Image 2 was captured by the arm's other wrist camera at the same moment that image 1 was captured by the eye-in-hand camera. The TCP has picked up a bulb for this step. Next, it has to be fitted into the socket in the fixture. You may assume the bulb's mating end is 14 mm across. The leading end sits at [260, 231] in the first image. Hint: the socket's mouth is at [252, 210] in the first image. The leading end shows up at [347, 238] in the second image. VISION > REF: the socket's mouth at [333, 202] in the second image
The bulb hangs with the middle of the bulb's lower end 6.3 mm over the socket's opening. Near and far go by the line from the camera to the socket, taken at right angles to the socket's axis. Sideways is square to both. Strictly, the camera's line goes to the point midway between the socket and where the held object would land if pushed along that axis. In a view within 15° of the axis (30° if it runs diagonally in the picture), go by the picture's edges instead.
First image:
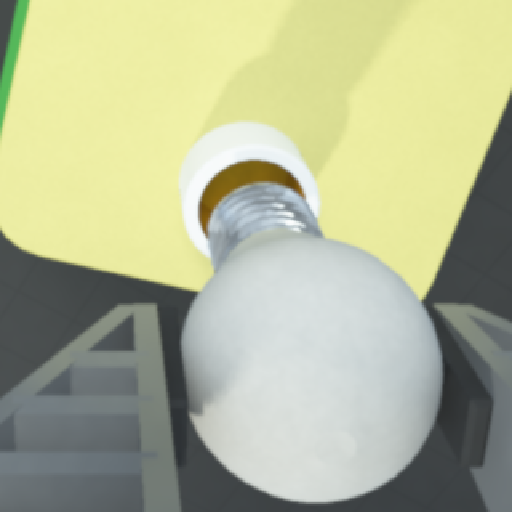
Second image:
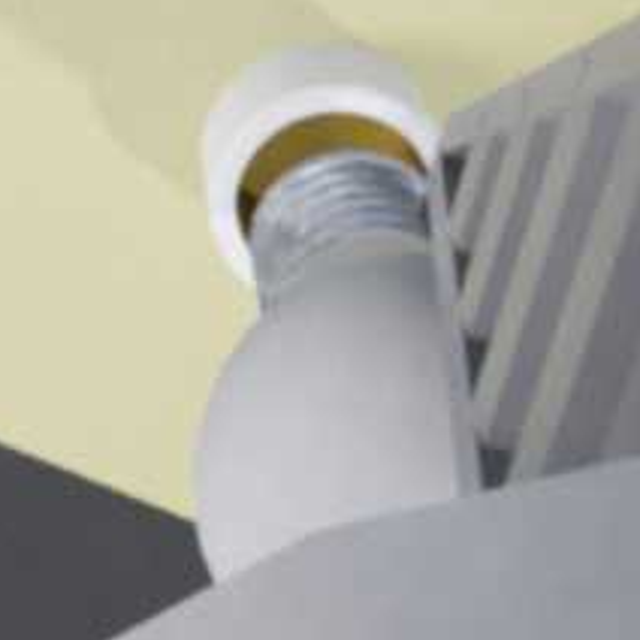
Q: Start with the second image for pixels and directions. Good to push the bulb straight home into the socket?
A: Yes. It's lined up and straight, so slide it straight in.
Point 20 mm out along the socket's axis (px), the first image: [277, 284]
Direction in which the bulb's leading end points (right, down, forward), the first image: [0.00, -0.34, 0.94]
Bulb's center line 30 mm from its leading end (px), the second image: [427, 490]
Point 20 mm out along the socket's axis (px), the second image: [376, 339]
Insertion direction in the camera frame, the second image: [0.00, -0.34, 0.94]
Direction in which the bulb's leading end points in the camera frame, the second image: [0.00, -0.34, 0.94]
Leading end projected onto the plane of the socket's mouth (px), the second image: [335, 200]
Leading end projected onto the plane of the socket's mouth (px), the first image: [253, 210]
